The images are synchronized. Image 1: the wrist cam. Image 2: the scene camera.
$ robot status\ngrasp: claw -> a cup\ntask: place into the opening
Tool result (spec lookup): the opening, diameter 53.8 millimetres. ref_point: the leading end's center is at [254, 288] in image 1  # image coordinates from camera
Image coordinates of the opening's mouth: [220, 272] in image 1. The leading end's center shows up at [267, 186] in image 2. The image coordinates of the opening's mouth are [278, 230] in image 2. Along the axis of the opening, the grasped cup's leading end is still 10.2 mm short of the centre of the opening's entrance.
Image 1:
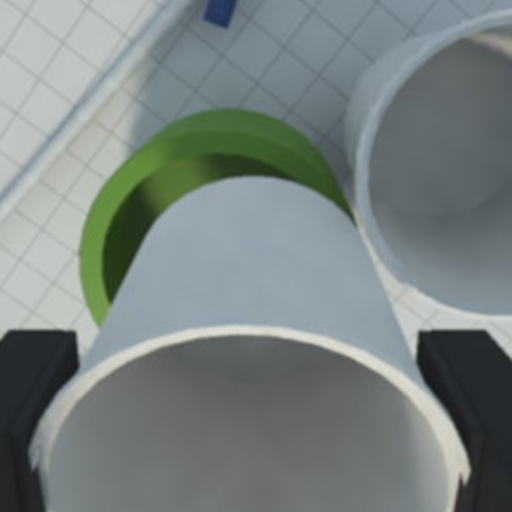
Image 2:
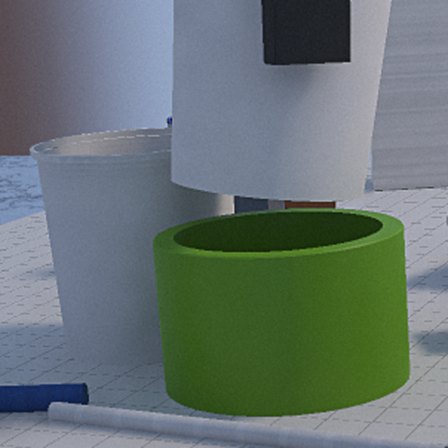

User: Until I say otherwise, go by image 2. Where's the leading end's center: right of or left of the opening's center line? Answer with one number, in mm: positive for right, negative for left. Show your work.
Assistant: Leading end at [267, 186], opening at [278, 230]
Gap along the axis ≈ 10.2 mm
Pushed straight in, it lands at [270, 225]
Its miss has a component of 7.6 px left
Scale that way ≈ 3.87 px/mm
Offset = 7.6 / 3.87 = 2.0 mm
Answer: -2.0
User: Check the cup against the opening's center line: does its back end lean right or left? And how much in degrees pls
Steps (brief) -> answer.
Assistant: Leading end at [267, 186]
20 mm back along its center line: [273, 108]
If it were straight, that would be at [262, 108]
The difference has a component of 11.5 px right
At about 3.92 px/mm, that's 11.5 / 3.92 = 2.9 mm
Its back end leans asin(2.9 / 20) = 8° that way, so its leading end points left
Answer: right, 8°
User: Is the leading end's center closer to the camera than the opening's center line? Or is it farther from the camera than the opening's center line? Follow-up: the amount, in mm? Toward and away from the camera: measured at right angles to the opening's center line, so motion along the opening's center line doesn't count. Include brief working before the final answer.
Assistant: Image 2: leading end at [267, 186], opening at [278, 230]
Image 1: leading end at [254, 288], opening at [220, 272]
Let g be the gap along the axis, d the offset away from image 2's camera, and s the offset to the right in image 2
s ≈ -2.0 mm
In image 2 it looks 11.4 mm out along the axis: 0.98 g + 0.18 d = 11.4
In image 1 it looks 7.6 mm across the axis (right is positive): 1.0 d - 0.05 s = 7.6
Solving: g = 10.3 mm, d = 7.5 mm
Answer: farther, 7.5 mm
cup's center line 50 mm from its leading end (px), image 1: [248, 463]
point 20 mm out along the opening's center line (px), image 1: [213, 306]
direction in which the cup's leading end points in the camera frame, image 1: [0.03, -0.43, 0.90]
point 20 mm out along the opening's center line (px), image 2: [272, 152]
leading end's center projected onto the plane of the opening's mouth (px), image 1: [254, 271]
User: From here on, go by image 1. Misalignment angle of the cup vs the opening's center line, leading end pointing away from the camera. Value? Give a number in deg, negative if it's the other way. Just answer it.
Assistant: -9
